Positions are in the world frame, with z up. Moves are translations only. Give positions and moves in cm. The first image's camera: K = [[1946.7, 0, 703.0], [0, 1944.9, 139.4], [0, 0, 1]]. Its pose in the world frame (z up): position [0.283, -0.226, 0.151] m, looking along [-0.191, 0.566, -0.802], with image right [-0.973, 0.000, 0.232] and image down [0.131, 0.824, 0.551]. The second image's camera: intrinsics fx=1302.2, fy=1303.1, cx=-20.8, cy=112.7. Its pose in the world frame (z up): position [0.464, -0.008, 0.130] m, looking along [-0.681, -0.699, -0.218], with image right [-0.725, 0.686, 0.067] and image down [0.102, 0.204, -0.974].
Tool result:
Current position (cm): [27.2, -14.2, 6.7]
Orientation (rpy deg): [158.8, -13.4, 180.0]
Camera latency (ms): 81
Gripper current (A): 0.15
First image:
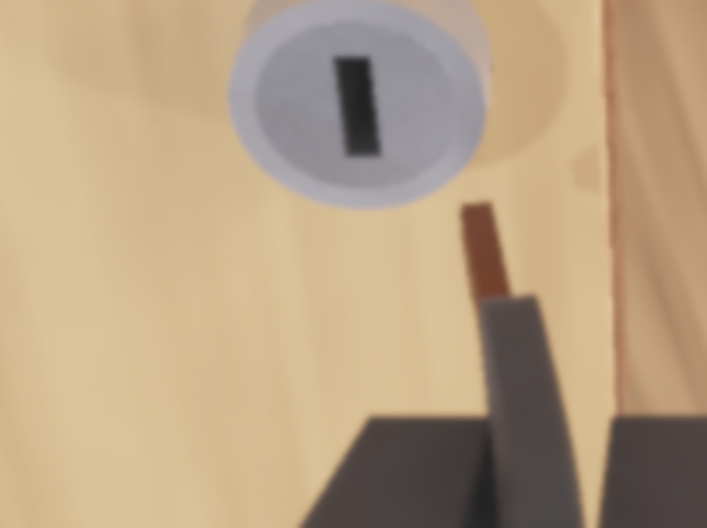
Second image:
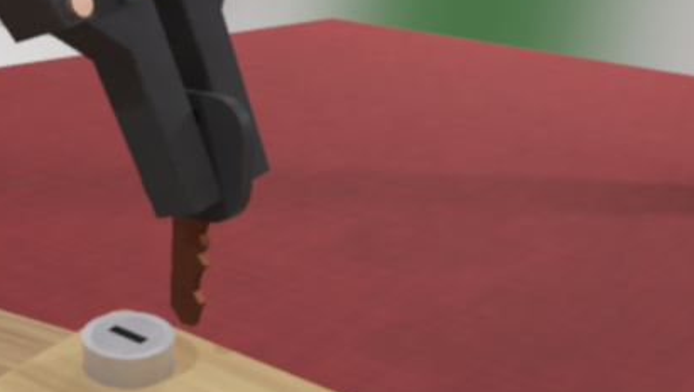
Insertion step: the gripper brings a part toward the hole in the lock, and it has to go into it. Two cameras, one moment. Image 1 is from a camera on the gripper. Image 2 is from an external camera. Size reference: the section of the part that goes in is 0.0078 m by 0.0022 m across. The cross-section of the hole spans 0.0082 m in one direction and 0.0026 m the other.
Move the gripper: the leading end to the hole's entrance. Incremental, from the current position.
[0.7, -0.9, -0.4]
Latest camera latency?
81 ms
